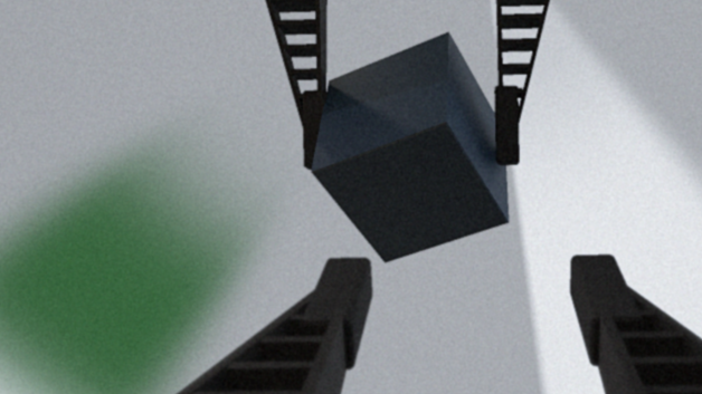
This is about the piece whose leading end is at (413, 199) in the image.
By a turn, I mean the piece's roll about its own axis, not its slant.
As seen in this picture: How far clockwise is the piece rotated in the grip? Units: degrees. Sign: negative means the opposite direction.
-23

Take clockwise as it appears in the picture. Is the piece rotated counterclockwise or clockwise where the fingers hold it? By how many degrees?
Counterclockwise, 23°

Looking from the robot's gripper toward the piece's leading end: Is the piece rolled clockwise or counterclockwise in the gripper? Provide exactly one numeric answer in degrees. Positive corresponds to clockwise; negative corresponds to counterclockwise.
+23
